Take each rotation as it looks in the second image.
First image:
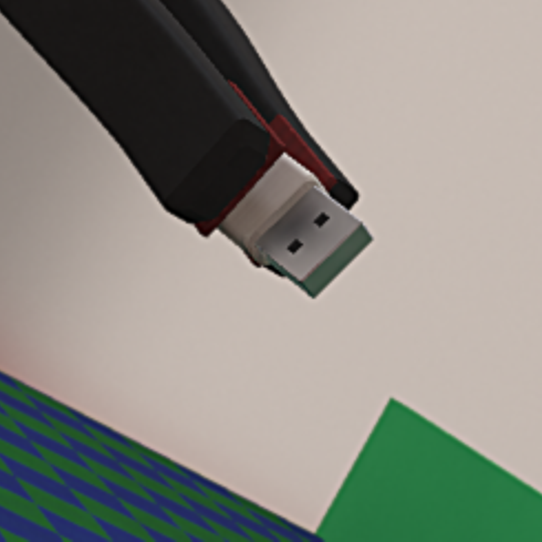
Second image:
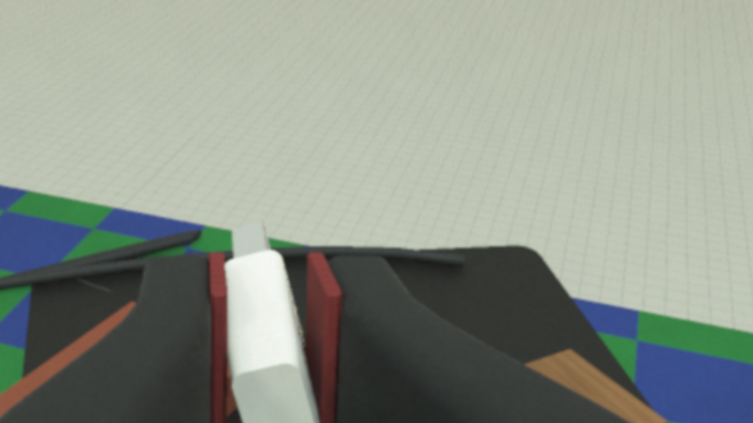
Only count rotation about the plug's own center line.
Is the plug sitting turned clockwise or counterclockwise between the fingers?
counterclockwise
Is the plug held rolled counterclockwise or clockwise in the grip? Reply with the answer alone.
counterclockwise
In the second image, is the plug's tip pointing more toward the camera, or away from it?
away
